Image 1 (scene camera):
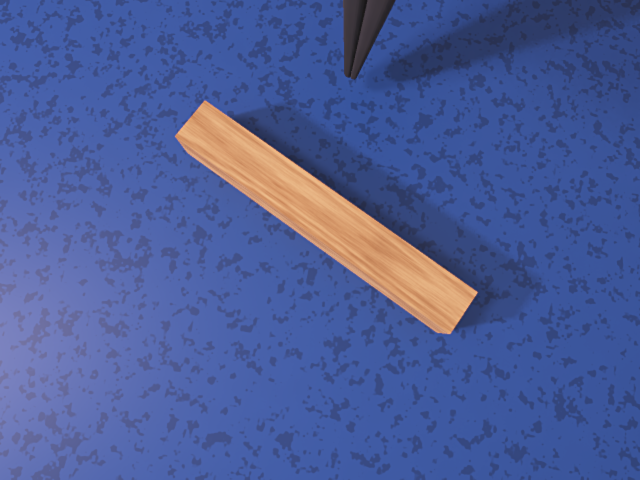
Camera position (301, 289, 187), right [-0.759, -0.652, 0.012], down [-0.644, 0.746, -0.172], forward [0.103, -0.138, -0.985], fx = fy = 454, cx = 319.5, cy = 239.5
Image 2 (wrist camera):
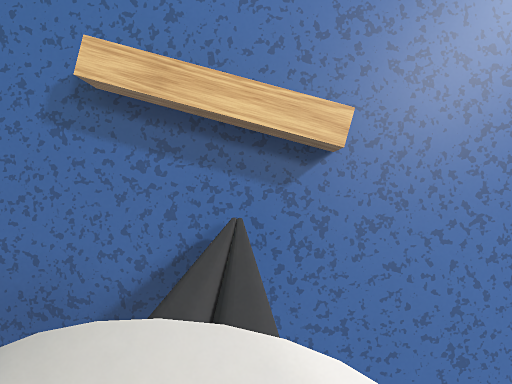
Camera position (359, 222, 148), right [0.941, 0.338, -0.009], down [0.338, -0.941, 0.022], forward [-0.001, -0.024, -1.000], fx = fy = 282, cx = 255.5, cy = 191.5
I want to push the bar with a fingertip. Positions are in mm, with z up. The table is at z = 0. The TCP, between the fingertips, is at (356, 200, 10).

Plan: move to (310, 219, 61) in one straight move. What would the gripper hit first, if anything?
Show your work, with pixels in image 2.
Path of the gripper's tip: (237, 225) to (105, 140)
Height above the table: 10 mm to 61 mm
Nothing is in the way.
Answer: Nothing
